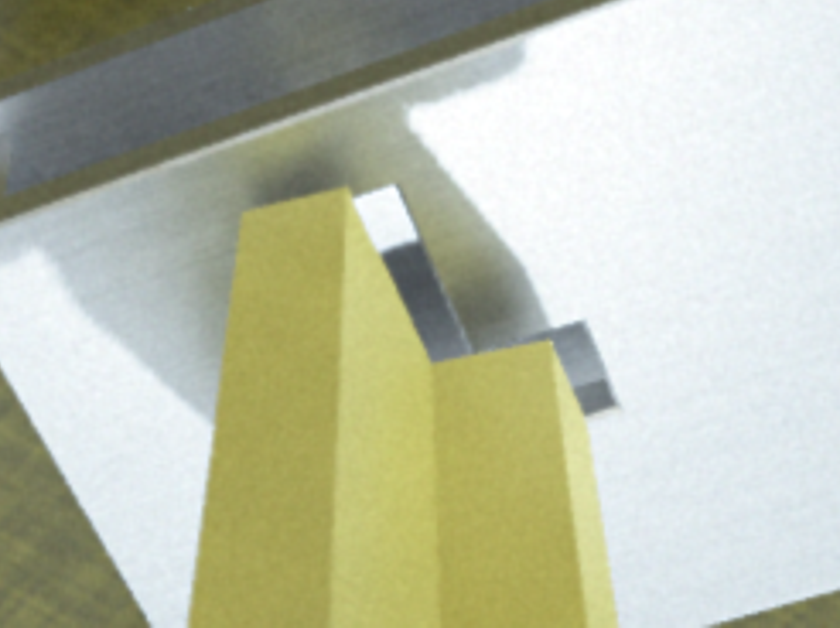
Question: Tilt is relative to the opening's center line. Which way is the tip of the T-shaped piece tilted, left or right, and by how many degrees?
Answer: Right, 10 degrees

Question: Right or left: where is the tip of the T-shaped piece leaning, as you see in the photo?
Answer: right

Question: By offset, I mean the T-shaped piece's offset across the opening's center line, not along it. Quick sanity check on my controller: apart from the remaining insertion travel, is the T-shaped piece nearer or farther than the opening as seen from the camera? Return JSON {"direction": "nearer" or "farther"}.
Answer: {"direction": "nearer"}

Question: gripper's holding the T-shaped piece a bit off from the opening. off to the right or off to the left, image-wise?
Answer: to the left
